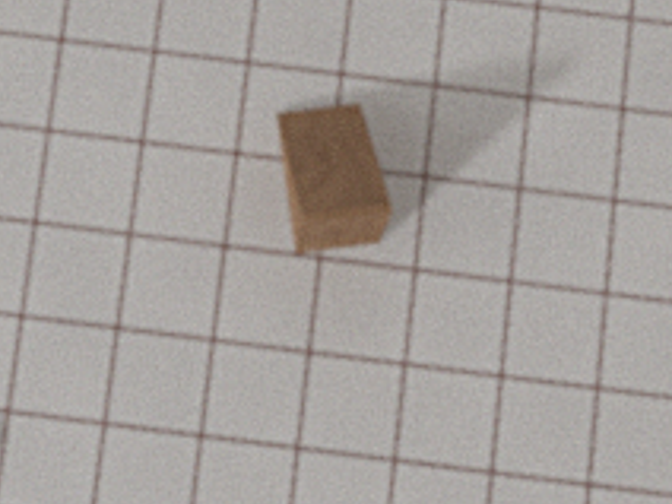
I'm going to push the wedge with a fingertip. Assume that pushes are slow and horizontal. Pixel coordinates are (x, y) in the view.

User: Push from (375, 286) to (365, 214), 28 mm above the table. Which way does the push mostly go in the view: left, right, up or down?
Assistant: up

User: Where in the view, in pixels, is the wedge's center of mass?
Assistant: (333, 187)

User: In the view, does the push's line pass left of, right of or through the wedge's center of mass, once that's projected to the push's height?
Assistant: Right of it

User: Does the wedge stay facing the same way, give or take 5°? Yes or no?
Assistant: No
